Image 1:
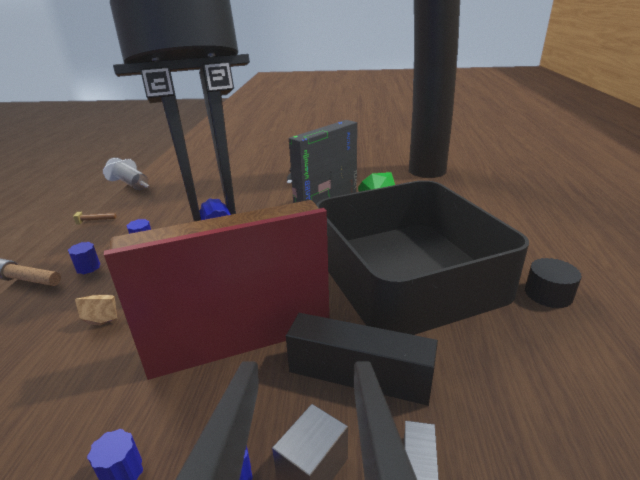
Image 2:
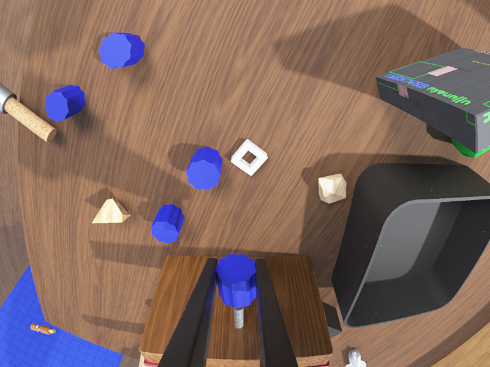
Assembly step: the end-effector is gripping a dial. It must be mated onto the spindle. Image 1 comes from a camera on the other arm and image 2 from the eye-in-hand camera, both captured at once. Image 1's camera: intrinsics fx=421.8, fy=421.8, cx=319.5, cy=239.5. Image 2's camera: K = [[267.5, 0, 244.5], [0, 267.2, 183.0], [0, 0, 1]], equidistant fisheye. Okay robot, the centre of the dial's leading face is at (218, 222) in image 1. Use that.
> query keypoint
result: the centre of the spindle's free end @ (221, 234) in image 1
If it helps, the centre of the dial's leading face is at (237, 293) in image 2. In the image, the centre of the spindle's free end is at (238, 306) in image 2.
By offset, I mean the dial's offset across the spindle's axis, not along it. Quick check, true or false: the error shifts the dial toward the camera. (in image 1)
True

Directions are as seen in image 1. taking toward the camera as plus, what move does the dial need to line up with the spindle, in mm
-1.4 mm

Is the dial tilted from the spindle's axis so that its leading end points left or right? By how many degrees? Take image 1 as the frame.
2° right

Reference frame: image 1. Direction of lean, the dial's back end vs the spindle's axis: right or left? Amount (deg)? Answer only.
2° left
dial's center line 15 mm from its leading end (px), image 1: (214, 214)
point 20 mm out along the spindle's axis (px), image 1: (217, 221)
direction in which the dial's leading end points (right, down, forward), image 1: [0.38, 0.47, -0.80]
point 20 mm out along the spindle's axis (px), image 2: (237, 285)
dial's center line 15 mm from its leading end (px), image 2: (236, 275)
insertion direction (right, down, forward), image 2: [0.00, 0.87, 0.49]
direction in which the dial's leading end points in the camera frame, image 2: [0.04, 0.87, 0.49]
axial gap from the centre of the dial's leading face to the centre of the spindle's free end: 14.9 mm
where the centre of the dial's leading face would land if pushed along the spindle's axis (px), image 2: (238, 308)
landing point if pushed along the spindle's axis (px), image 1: (221, 232)
